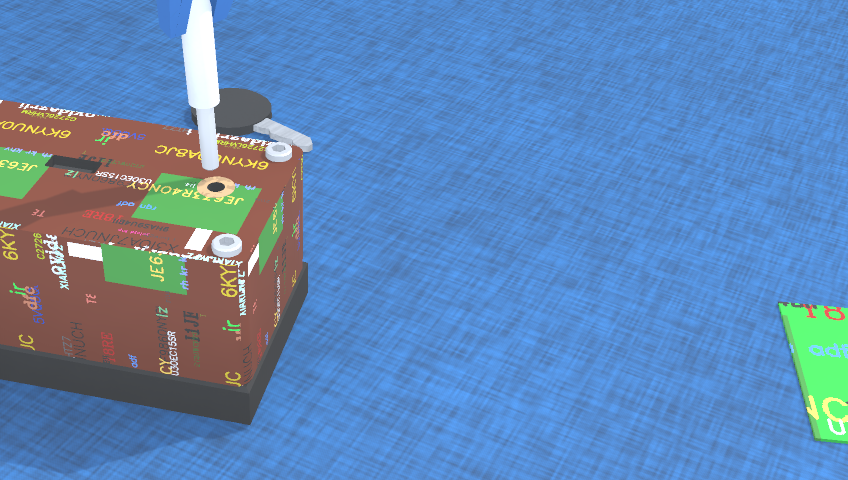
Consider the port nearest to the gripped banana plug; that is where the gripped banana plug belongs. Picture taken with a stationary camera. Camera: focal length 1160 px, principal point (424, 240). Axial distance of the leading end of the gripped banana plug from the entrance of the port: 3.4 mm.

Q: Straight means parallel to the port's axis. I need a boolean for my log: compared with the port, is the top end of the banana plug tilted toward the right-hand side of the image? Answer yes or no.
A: no
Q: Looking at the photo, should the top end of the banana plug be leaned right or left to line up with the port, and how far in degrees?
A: Right, 2.2°
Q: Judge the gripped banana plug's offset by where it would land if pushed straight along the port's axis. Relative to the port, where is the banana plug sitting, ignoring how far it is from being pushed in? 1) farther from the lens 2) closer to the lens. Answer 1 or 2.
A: 1
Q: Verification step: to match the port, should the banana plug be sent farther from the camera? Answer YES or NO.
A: NO
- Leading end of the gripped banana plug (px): (210, 167)
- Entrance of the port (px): (216, 187)
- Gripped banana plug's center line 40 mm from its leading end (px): (195, 12)
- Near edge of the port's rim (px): (216, 192)
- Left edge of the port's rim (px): (207, 187)
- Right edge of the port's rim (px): (225, 186)
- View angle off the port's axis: 56.3 degrees
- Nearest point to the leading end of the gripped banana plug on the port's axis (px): (215, 174)
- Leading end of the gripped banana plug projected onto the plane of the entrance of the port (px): (211, 179)
